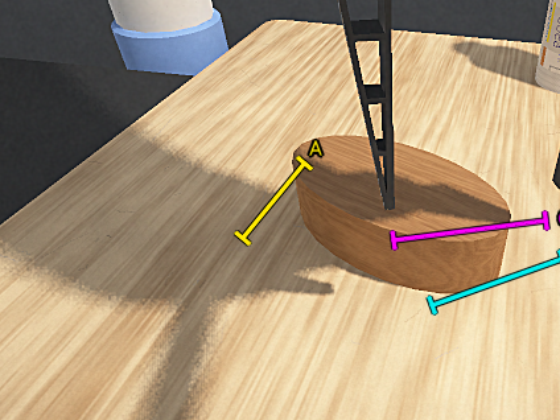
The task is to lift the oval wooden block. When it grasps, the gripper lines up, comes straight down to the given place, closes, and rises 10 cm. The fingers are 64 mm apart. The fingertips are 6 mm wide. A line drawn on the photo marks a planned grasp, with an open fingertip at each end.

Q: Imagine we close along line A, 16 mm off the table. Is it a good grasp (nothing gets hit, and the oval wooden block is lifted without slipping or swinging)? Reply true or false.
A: false
